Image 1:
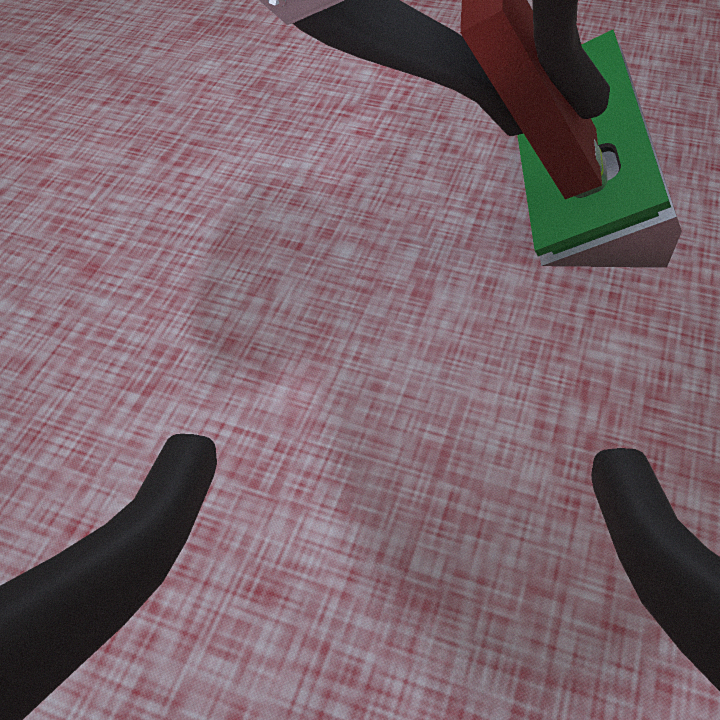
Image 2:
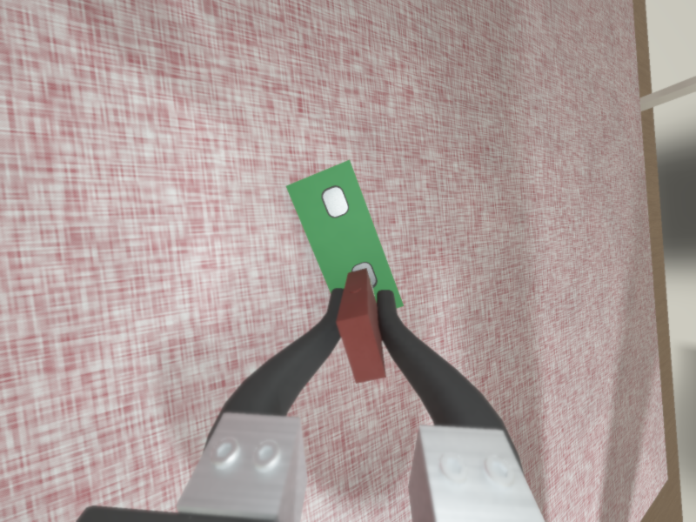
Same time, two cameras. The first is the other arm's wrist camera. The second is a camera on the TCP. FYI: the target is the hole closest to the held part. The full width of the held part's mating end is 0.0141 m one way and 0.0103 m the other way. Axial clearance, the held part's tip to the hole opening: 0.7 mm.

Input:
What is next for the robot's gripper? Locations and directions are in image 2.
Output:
Tilt the held part's tail end 4 degrees to the right, pivoting on its leading end. Twist it 5 degrees anticlockwise, as seen from its tail end. Move the held part 1.8 mm to the right and 5.2 mm nearer to the camera. Then slide it straight in.
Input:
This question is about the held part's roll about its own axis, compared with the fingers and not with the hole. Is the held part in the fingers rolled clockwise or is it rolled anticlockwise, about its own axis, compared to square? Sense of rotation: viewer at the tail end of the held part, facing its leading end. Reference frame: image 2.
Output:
anticlockwise
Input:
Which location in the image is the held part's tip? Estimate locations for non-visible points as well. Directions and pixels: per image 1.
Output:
[589, 177]
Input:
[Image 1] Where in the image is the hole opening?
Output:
[596, 164]
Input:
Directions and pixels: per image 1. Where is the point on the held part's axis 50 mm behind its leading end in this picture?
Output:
[507, 37]
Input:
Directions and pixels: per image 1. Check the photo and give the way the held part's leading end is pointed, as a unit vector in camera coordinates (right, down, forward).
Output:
[0.58, 0.51, 0.64]
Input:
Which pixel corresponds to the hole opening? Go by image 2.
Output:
[364, 276]
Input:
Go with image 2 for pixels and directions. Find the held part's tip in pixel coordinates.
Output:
[363, 286]
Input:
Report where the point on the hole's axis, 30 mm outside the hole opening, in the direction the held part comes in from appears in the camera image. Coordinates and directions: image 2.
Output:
[368, 293]
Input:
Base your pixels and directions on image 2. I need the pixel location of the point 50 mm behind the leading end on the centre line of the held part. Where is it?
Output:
[362, 330]
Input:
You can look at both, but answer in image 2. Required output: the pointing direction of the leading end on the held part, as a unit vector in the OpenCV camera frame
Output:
[0.06, -0.22, 0.97]
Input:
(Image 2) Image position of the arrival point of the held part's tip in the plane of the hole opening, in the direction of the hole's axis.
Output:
[363, 286]
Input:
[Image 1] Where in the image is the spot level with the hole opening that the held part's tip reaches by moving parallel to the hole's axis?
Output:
[590, 179]
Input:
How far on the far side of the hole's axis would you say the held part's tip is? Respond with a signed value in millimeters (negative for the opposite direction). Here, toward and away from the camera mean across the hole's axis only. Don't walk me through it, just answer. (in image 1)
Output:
-4.5
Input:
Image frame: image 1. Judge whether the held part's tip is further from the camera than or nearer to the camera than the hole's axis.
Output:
nearer
